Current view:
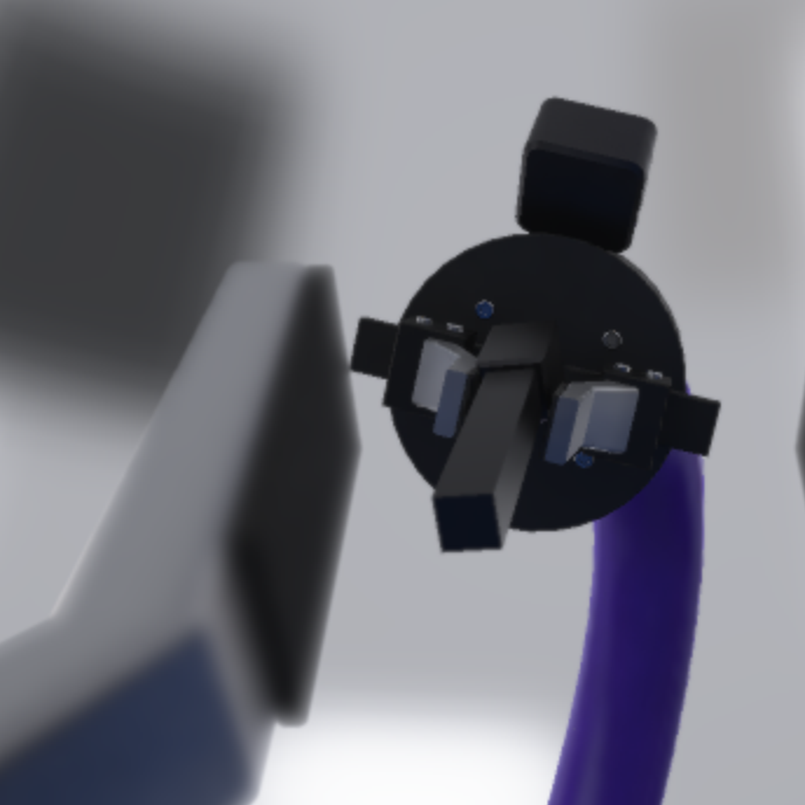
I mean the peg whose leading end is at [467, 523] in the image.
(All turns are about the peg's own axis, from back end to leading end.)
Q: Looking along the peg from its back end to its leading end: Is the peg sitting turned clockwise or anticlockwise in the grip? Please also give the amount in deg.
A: clockwise, 18°
